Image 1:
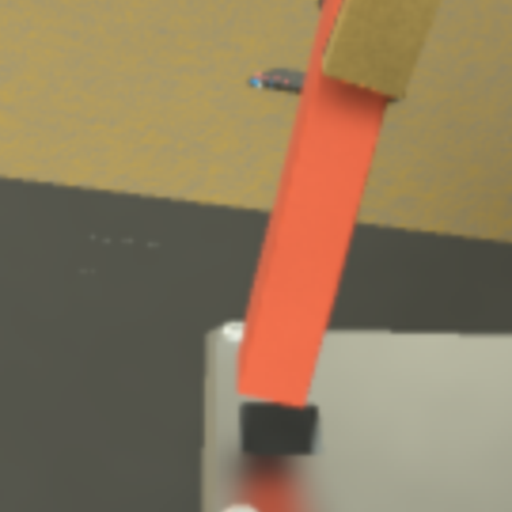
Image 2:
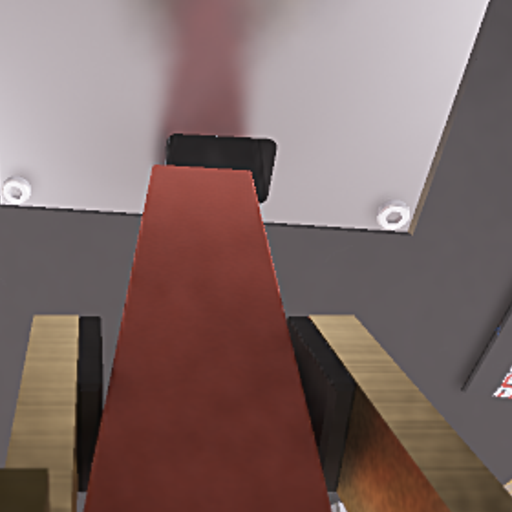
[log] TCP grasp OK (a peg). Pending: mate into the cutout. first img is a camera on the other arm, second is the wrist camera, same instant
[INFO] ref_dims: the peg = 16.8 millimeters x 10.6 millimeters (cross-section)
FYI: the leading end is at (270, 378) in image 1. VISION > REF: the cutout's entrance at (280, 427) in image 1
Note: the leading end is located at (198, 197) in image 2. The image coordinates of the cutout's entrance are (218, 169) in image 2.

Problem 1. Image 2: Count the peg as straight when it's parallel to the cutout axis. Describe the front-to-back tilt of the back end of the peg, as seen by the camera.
Leaning toward the camera
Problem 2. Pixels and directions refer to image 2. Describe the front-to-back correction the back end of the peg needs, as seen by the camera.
Leaning away from the camera
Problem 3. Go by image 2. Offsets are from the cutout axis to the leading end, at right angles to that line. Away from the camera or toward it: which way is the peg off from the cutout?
away
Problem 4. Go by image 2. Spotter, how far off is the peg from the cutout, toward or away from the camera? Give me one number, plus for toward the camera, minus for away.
-1.5 mm
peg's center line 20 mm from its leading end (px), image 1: (301, 259)
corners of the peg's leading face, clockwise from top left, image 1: (237, 350), (301, 363), (305, 407), (237, 393)
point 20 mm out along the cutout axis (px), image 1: (286, 308)
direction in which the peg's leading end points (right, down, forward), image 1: [-0.22, 0.85, 0.49]
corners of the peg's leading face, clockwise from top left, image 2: (152, 164), (252, 170), (243, 229), (148, 222)
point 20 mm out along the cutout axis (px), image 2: (218, 230)
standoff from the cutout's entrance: 0.71 cm
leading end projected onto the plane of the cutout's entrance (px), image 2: (199, 177)
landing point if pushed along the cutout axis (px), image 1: (268, 419)
